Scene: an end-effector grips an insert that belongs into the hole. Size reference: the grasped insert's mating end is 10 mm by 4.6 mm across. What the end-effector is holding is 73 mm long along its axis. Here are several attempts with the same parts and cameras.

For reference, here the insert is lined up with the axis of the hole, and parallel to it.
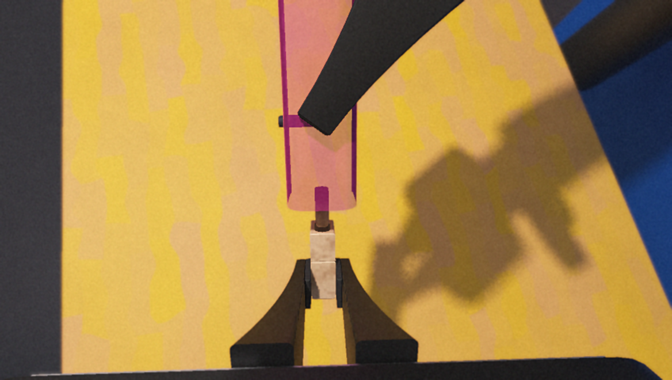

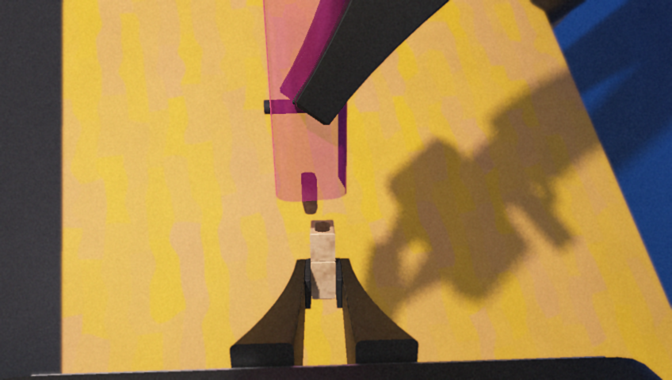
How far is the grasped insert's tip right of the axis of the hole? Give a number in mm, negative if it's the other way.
-4.0
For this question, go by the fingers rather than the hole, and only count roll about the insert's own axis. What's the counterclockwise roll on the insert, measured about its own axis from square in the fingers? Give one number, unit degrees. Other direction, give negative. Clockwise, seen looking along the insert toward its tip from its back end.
-4
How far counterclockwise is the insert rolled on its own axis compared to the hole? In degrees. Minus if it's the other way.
+8
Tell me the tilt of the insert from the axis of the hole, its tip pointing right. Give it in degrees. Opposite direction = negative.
0
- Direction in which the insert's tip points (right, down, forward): [0.01, 0.93, 0.36]

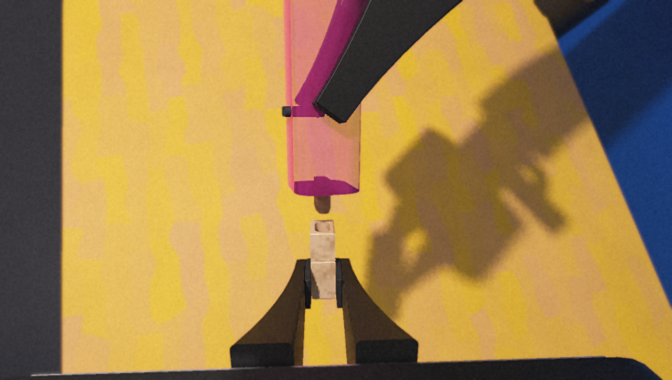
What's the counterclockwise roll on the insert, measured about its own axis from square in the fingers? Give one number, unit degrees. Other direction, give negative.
0
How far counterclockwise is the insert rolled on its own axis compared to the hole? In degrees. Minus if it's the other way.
+13
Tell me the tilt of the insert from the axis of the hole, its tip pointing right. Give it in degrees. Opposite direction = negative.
-1
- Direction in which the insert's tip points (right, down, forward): [0.00, 0.98, 0.22]
